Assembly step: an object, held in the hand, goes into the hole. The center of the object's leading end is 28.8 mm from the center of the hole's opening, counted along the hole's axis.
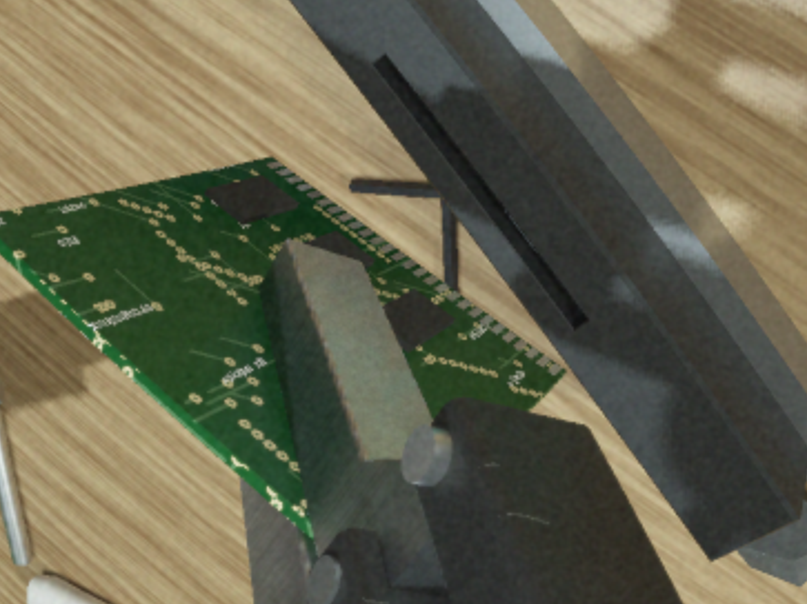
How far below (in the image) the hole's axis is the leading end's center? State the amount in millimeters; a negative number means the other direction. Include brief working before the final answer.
Leading end at (411, 264), hole at (481, 193)
Gap along the axis ≈ 28.8 mm
Pushed straight in, it lands at (475, 197)
Its miss has a component of 5.0 px toward the bottom of the picture
Scale that way ≈ 5.58 px/mm
Offset = 5.0 / 5.58 = 0.9 mm
So: 0.9

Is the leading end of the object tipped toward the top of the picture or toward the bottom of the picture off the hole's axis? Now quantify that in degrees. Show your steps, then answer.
Leading end at (411, 264)
50 mm back along its center line: (216, 355)
If it were straight, that would be at (234, 435)
The difference has a component of 67.2 px toward the top of the picture
At about 7.59 px/mm, that's 67.2 / 7.59 = 8.9 mm
Its back end leans asin(8.9 / 50) = 10° that way, so its leading end points toward the bottom of the picture
So: down, 10 deg

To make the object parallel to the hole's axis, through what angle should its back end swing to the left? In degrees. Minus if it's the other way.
-4

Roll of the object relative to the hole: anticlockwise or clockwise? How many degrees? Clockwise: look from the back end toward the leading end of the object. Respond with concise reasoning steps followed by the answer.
Across its leading end, its midline runs from (274, 163) to (560, 371)
Matched to the hole, that would run from (315, 112) to (507, 419)
So it's rolled about 23° anticlockwise
So: anticlockwise, 23 deg
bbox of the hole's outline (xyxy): [372, 54, 587, 329]
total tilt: 11 deg
